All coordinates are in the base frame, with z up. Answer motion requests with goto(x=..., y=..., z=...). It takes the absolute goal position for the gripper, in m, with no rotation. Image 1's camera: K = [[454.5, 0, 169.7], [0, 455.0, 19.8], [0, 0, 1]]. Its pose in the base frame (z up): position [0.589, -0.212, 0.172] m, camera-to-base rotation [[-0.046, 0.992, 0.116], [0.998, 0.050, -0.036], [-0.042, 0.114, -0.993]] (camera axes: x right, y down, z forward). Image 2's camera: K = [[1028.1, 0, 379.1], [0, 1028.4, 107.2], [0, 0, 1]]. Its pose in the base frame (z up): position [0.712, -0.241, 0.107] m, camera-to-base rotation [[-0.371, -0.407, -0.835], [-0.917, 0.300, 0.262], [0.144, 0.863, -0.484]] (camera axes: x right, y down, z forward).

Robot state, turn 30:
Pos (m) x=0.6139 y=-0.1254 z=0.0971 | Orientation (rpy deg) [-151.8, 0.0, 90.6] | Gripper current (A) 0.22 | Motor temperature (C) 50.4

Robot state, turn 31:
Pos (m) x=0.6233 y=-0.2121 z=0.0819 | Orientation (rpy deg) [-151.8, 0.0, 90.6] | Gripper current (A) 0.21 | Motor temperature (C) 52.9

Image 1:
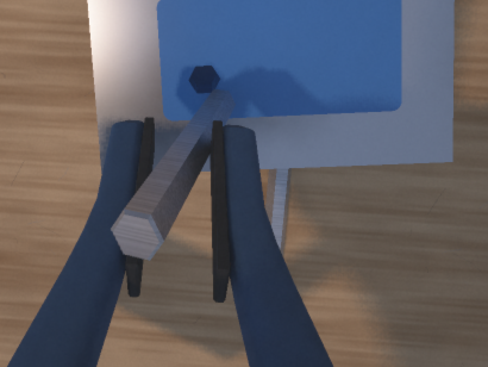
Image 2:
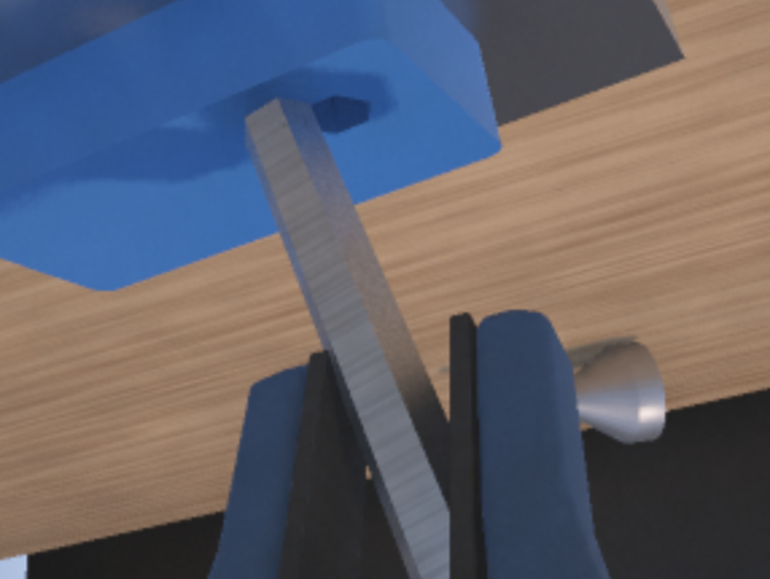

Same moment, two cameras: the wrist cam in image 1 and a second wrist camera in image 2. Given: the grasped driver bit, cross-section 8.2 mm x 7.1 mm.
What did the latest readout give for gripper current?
0.21 A

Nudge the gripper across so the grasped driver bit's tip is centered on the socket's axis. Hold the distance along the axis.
goto(x=0.6177, y=-0.2168, z=0.0819)

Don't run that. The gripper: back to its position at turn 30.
goto(x=0.6139, y=-0.1254, z=0.0971)
